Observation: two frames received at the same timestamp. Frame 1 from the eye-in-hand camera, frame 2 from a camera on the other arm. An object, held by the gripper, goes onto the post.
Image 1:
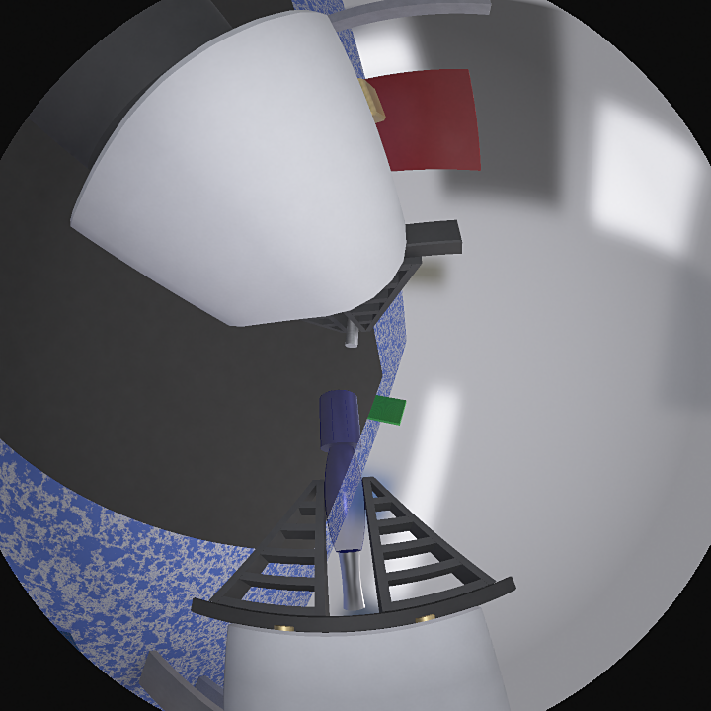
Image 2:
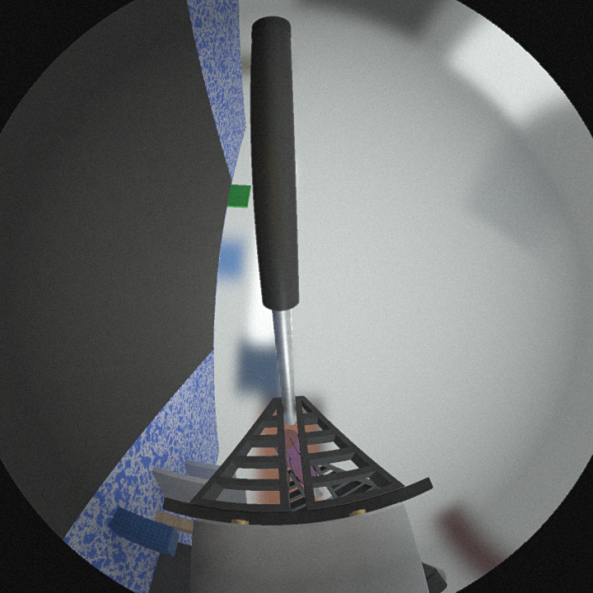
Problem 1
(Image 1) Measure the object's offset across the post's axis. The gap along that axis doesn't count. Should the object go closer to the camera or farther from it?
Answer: Closer
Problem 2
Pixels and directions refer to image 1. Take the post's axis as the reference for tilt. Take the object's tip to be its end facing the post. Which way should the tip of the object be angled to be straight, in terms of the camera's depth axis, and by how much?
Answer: Toward the camera, 19°
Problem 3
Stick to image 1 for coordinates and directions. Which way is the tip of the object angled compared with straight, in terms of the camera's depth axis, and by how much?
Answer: Away from the camera, 19°
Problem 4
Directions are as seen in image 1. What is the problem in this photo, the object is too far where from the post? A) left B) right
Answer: A
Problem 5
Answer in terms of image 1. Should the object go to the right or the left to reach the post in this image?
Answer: The right
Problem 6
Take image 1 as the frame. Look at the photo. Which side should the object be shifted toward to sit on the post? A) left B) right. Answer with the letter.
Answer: B
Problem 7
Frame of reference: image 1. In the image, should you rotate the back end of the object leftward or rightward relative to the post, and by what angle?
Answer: Leftward, 8°
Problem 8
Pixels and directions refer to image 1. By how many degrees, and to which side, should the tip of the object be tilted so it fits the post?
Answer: 8° to the right
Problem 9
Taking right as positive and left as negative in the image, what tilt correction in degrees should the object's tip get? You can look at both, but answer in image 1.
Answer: 8°
